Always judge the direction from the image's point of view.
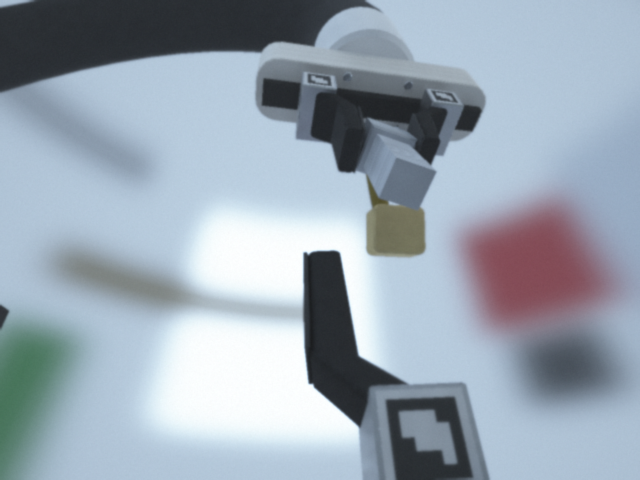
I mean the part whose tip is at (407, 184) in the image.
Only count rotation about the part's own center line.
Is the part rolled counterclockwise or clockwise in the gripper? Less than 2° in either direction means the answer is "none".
clockwise
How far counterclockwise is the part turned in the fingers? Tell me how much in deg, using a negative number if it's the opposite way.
-12
